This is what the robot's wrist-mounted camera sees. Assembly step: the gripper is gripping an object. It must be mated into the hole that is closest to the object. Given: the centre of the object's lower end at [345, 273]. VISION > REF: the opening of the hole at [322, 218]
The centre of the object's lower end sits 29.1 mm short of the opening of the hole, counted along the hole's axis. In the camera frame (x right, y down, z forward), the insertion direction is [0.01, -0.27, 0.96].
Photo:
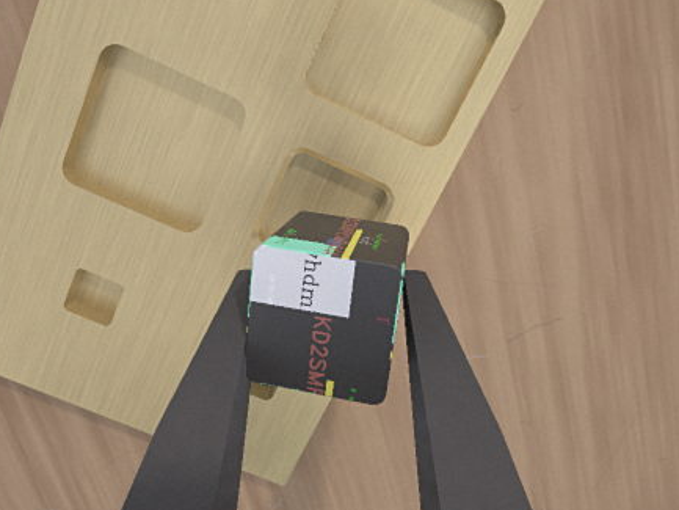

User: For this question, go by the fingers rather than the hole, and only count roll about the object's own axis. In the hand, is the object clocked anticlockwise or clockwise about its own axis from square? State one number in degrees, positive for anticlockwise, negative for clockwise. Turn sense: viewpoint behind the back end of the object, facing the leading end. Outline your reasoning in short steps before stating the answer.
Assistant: Across its leading end, its midline runs from [289, 264] to [402, 282]
Square in the fingers, that would run from [289, 270] to [403, 276]
So it's rolled about 6° clockwise
So: -6

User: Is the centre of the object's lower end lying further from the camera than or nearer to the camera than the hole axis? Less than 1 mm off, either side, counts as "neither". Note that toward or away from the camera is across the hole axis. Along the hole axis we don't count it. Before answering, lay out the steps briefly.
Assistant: Leading end at [345, 273], hole at [322, 218]
Gap along the axis ≈ 29.1 mm
Pushed straight in, it lands at [344, 236]
Its miss has a component of 17.4 px further from the camera
Scale that way ≈ 3.17 px/mm
Offset = 17.4 / 3.17 = 5.5 mm
So: further

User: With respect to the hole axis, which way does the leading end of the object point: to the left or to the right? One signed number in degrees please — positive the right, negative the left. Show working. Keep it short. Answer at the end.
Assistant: Leading end at [345, 273]
30 mm back along its center line: [322, 320]
If it were straight, that would be at [347, 331]
The difference has a component of 24.8 px to the left
At about 5.03 px/mm, that's 24.8 / 5.03 = 4.9 mm
Its back end leans asin(4.9 / 30) = 9° that way, so its leading end points to the right
So: 9

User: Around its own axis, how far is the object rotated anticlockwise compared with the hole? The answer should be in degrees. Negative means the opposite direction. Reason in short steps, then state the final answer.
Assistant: Across its leading end, its midline runs from [289, 264] to [402, 282]
Matched to the hole, that would run from [294, 247] to [397, 300]
So it's rolled about 19° anticlockwise
So: 19

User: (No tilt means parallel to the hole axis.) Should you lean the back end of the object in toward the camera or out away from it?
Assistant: away

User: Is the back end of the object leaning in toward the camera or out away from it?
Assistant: toward

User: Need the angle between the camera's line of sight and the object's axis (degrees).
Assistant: 20°

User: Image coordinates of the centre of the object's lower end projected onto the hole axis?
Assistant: [318, 252]
